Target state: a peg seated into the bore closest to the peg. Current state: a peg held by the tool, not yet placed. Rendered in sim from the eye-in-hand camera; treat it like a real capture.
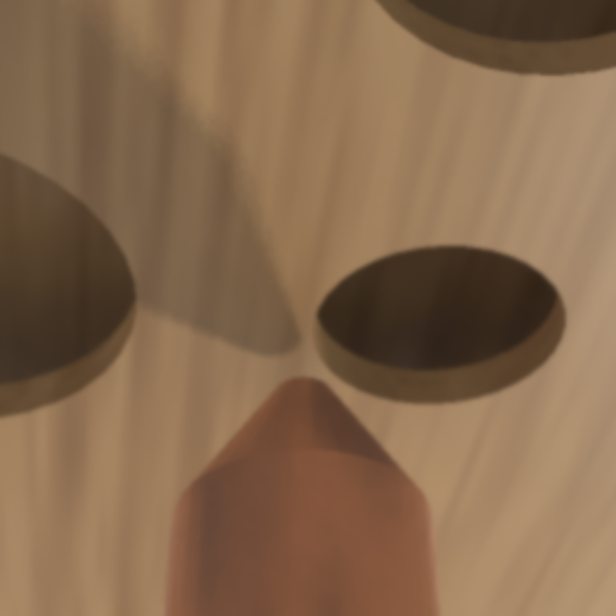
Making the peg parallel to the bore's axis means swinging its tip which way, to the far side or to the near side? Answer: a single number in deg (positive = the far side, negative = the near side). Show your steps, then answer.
Tip at [303, 394]
10 mm back along its center line: [302, 494]
If it were straight, that would be at [303, 495]
The difference has a component of 1.3 px to the near side
At about 6.43 px/mm, that's 1.3 / 6.43 = 0.2 mm
Its tail end leans asin(0.2 / 10) = 1° that way, so its tip points to the far side
Answer: -1
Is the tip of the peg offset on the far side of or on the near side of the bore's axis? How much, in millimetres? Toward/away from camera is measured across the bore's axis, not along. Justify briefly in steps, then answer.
Tip at [303, 394], bore at [439, 330]
Gap along the axis ≈ 3.0 mm
Pushed straight in, it lands at [303, 367]
Its miss has a component of 30.2 px to the far side
Scale that way ≈ 6.77 px/mm
Offset = 30.2 / 6.77 = 4.5 mm
Answer: 4.5 mm to the far side
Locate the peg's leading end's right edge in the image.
[332, 393]
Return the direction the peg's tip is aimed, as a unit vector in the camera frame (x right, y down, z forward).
[-0.03, -0.64, 0.77]
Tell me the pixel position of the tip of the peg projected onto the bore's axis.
[442, 357]
